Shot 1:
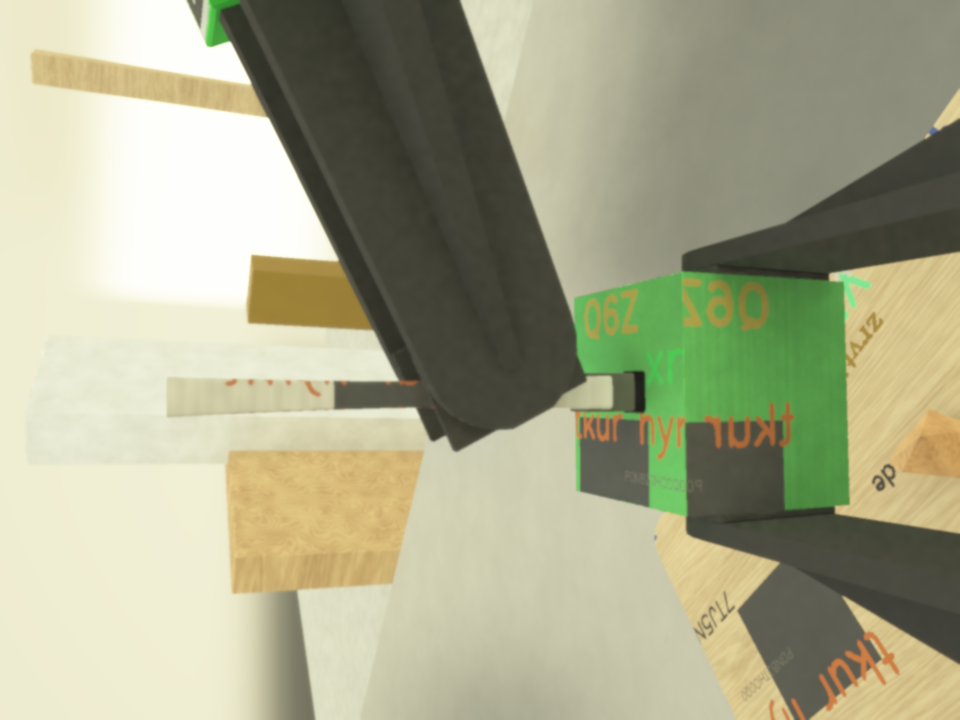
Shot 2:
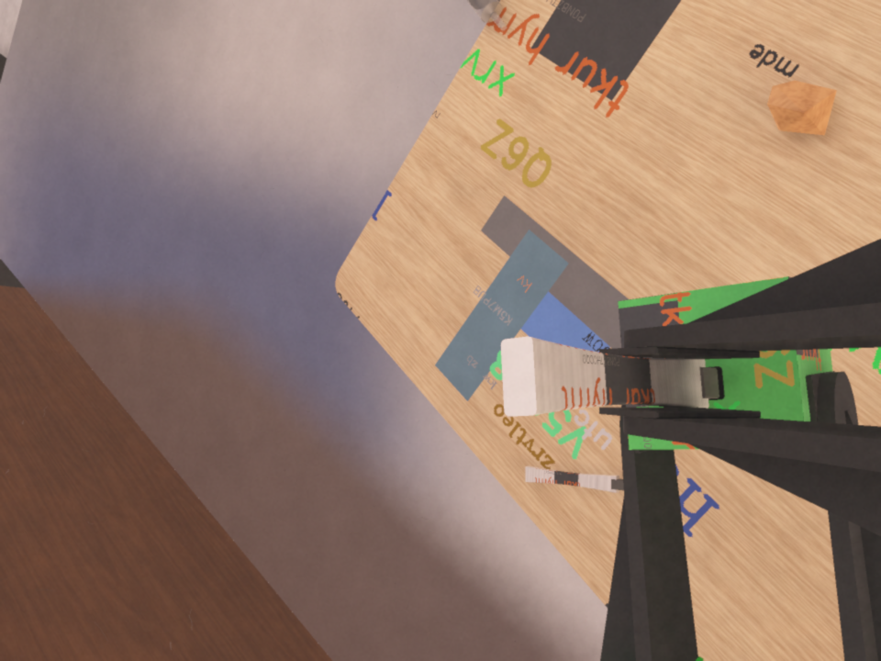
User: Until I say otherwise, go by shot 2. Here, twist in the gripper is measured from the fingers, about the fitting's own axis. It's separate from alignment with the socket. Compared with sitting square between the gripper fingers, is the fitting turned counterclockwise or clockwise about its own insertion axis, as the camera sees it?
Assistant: Counterclockwise
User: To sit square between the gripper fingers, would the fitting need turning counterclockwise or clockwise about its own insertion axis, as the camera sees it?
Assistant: Clockwise
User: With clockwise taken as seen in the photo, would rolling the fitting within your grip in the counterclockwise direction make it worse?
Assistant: Yes
